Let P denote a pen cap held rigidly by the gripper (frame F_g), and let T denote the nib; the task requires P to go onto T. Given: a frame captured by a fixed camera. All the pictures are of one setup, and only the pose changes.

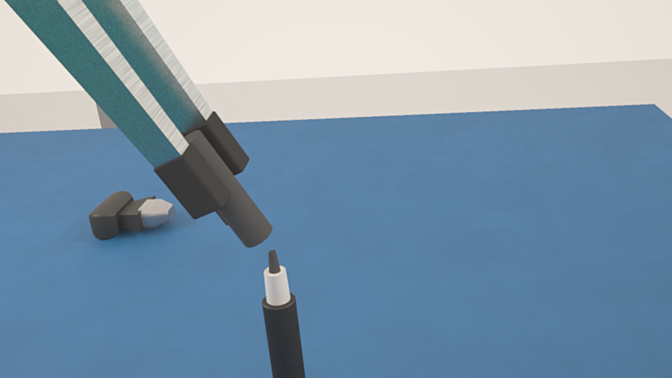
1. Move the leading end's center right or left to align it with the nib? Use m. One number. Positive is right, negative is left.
0.0044

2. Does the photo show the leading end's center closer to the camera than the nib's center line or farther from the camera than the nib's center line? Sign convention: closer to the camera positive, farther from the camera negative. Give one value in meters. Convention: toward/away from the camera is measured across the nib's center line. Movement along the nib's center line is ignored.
-0.0068

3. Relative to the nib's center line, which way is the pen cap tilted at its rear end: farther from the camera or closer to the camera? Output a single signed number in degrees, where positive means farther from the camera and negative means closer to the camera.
-2
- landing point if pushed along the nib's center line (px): [260, 245]
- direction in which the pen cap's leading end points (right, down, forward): [0.51, 0.75, 0.42]

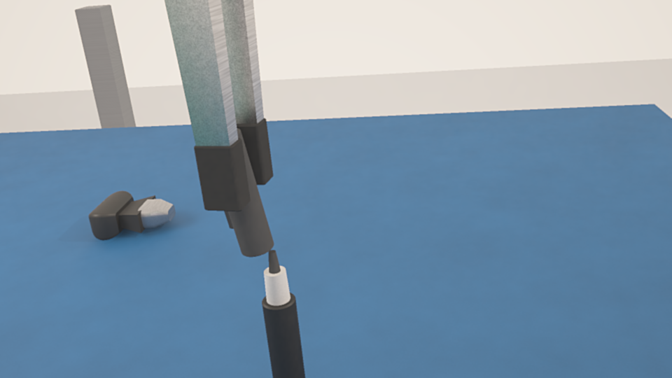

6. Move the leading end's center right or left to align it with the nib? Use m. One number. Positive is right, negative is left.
0.0055

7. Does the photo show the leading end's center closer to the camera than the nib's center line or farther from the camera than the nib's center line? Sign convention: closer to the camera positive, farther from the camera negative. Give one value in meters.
-0.0026

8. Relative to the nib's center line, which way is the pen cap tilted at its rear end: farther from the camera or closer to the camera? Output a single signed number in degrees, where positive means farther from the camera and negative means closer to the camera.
-1
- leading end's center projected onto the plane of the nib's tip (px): [258, 250]
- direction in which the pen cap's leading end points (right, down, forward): [0.21, 0.89, 0.41]

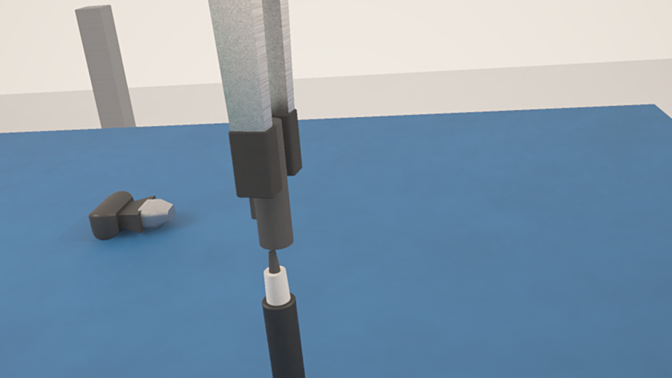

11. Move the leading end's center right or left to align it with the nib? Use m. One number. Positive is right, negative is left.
-0.0023

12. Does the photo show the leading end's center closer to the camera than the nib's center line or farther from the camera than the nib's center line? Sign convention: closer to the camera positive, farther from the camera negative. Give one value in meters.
0.0010

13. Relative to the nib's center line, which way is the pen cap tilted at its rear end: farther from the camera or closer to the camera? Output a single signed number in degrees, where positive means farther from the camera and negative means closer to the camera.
2
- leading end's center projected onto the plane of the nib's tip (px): [277, 251]
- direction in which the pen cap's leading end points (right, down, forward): [0.07, 0.94, 0.35]
